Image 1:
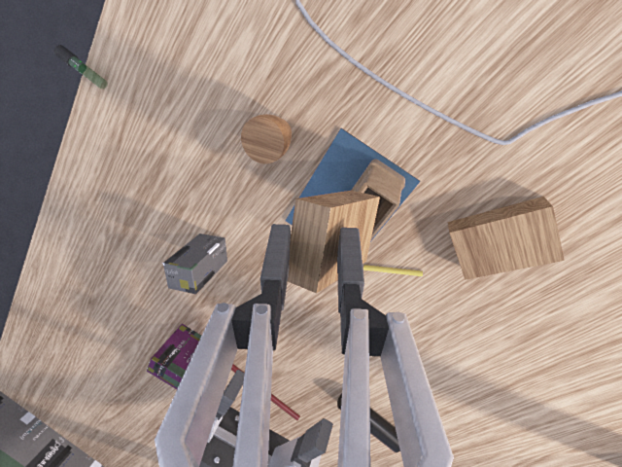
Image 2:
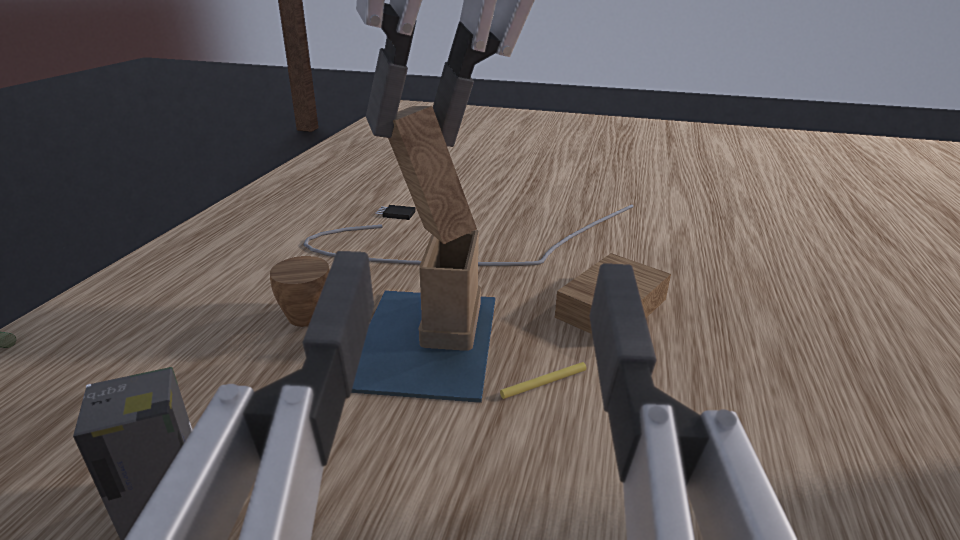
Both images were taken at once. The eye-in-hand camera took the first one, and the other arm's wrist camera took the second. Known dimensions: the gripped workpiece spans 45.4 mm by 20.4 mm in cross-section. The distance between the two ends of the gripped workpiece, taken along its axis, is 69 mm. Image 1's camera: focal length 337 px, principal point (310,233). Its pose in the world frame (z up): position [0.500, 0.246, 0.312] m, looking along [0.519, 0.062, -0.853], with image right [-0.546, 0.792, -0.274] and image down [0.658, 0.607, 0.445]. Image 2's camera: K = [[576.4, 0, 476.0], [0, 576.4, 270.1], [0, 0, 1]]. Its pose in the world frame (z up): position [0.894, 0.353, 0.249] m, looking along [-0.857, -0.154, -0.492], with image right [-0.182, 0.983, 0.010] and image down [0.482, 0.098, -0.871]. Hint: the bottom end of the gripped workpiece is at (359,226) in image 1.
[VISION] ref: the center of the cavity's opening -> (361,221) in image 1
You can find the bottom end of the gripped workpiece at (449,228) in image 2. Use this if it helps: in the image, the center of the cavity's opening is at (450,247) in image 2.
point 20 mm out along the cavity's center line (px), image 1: (357,233)
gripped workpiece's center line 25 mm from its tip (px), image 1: (343,232)
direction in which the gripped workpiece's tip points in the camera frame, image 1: [0.51, -0.17, 0.84]
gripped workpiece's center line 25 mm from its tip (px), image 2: (433,188)
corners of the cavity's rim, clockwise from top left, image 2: (439,230), (472,231), (463,267), (426,265)
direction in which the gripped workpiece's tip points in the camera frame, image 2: [0.33, 0.87, 0.36]
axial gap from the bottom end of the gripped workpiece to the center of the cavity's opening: 11.8 mm
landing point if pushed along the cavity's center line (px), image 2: (449,246)
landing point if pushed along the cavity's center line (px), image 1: (361,219)
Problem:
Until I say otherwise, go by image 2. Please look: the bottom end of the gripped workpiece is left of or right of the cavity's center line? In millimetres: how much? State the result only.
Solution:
left, 0.7 mm
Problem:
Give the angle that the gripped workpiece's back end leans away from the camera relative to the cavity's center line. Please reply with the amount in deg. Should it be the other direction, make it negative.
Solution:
8
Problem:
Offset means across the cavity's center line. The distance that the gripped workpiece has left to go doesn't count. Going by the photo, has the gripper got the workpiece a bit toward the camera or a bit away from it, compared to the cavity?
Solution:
A bit away from the camera, 1.5 mm.
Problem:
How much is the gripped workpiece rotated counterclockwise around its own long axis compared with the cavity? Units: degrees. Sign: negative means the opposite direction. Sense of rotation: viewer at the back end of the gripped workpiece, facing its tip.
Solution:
26
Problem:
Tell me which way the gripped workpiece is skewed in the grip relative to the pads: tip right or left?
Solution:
right
